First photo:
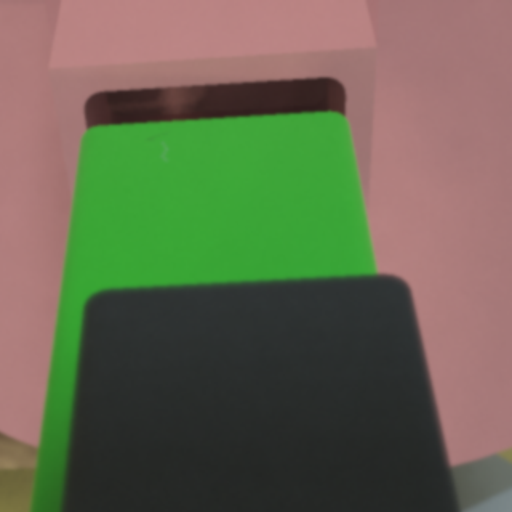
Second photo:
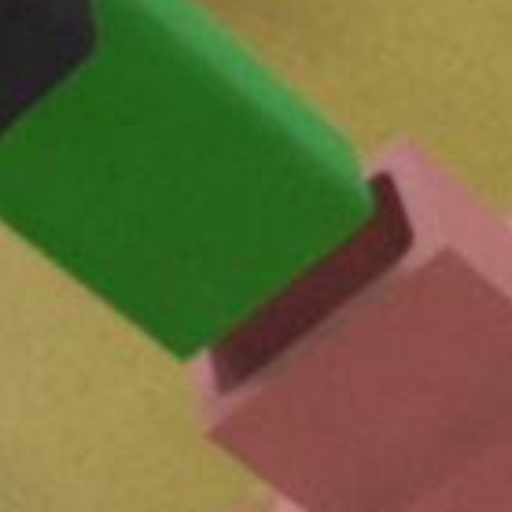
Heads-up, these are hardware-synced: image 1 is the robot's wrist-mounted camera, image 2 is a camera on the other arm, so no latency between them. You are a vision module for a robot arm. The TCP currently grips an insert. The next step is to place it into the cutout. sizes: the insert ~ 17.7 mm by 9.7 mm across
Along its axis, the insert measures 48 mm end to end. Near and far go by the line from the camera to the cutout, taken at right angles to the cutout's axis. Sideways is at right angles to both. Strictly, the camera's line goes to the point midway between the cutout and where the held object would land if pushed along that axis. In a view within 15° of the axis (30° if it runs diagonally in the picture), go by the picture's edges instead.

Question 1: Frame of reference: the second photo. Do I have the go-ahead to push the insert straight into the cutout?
Yes. It's lined up and straight, so guide it straight in.
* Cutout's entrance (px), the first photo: (216, 147)
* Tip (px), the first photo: (217, 182)
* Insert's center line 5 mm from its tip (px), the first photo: (218, 226)
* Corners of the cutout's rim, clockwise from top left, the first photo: (80, 92), (346, 75), (342, 199), (99, 213)
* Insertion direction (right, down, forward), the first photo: [0.00, -0.70, 0.71]
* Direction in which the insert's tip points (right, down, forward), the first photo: [0.00, -0.70, 0.71]
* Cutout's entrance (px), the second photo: (304, 282)
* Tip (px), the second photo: (264, 250)
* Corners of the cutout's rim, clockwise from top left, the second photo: (199, 315), (388, 163), (418, 245), (219, 401)
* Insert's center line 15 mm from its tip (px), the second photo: (115, 127)
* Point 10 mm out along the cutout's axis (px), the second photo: (208, 203)
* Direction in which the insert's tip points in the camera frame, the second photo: [0.72, 0.54, 0.44]
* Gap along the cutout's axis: 4 mm
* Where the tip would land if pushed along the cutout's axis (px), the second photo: (303, 283)
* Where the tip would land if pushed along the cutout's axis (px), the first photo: (216, 148)
